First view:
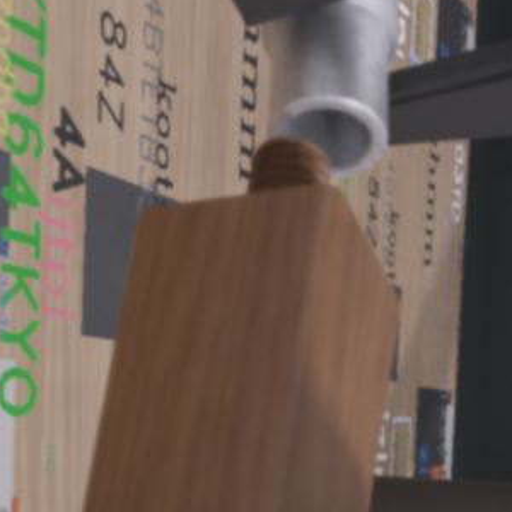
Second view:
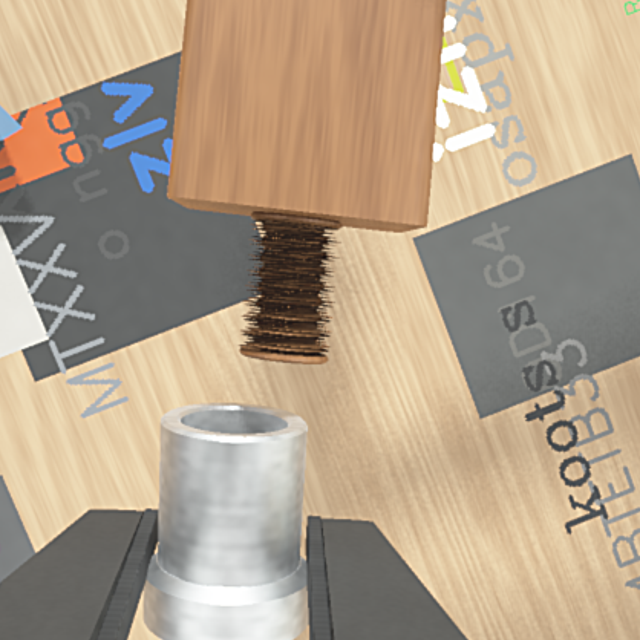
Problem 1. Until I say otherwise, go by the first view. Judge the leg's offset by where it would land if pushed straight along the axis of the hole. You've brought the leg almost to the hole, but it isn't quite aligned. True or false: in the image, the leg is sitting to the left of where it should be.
True

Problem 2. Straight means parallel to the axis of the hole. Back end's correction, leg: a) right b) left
a

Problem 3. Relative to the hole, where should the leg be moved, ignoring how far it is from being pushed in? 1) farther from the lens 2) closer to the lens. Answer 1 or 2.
1
